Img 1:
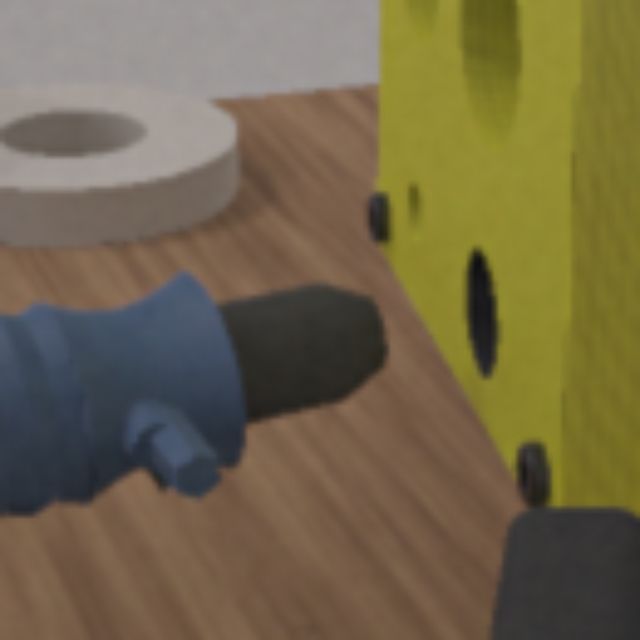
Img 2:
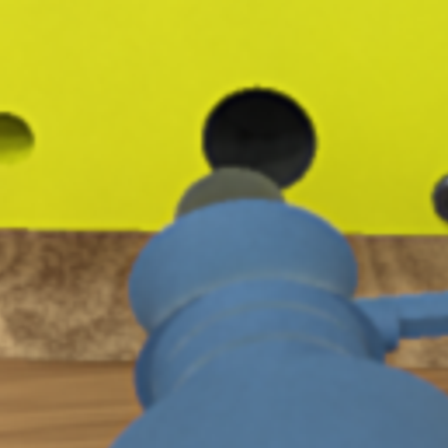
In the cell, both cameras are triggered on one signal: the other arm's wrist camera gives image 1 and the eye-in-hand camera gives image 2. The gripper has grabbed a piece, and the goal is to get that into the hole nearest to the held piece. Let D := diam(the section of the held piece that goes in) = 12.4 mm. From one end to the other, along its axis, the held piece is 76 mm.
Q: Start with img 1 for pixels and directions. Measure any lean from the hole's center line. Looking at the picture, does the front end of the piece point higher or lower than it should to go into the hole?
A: higher

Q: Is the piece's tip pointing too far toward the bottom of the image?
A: No

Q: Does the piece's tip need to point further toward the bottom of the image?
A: Yes

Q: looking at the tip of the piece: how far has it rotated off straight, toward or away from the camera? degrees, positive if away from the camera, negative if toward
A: +8°

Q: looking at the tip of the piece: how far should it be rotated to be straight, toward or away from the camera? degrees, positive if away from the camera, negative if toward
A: -8°

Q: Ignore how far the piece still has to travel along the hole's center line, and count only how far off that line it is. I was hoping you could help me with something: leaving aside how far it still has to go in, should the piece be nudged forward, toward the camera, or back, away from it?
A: forward

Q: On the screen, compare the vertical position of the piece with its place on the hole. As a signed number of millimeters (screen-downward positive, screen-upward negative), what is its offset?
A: +0.9 mm

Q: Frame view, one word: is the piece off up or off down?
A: down

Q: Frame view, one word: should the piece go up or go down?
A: up
